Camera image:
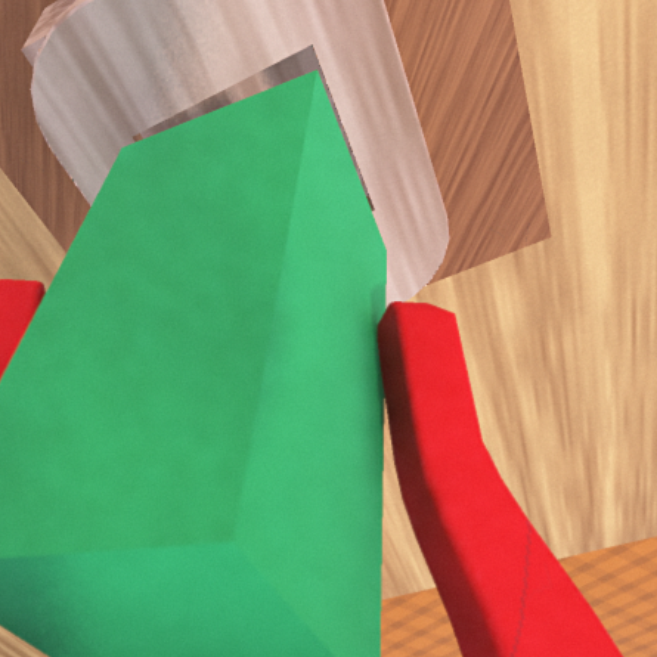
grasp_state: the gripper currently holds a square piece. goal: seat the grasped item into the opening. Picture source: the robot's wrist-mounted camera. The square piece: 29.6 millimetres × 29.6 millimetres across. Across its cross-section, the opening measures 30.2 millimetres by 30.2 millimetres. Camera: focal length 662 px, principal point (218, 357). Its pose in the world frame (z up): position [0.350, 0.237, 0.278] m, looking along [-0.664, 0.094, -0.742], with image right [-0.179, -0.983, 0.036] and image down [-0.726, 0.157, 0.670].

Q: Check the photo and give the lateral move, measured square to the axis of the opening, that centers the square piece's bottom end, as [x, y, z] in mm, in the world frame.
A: [-3.0, -0.9, 0.0]
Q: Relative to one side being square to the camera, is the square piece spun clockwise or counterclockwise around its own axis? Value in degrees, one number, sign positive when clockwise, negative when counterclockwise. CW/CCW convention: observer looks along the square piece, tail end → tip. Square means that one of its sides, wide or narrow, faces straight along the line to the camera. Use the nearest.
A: -36
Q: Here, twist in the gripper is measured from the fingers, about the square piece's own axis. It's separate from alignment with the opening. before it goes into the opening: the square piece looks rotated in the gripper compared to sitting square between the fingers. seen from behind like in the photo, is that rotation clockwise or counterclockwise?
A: counterclockwise
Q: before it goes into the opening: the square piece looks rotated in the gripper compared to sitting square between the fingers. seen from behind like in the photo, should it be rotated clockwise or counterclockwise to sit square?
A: clockwise
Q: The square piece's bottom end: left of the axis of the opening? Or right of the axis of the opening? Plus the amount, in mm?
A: left, 1 mm
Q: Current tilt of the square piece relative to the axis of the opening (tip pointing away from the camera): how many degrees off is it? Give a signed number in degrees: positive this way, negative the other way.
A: -3
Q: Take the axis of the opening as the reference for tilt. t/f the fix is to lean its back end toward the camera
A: true
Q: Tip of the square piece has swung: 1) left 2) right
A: 2
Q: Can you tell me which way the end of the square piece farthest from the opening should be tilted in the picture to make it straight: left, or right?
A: Right
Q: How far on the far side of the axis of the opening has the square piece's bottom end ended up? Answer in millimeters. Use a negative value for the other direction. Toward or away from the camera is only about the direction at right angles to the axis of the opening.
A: -3
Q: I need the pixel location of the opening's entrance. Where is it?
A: (259, 175)
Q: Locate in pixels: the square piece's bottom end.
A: (257, 200)
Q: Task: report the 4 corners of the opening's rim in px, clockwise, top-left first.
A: (132, 136), (312, 44), (374, 210), (217, 277)
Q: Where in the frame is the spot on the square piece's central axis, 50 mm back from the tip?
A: (186, 498)
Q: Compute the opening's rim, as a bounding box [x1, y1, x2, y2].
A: [132, 44, 374, 277]
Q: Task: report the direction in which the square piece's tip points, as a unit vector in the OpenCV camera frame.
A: [0.18, -0.73, 0.66]
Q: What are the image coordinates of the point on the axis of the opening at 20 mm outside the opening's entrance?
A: (270, 240)
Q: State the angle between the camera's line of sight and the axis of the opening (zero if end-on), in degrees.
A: 27 deg
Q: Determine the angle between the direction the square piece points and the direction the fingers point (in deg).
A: 15 deg
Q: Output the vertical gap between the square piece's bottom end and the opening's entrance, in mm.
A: 13 mm
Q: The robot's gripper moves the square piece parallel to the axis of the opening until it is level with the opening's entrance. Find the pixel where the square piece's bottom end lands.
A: (251, 159)
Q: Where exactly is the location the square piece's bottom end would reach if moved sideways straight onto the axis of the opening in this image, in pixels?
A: (266, 216)
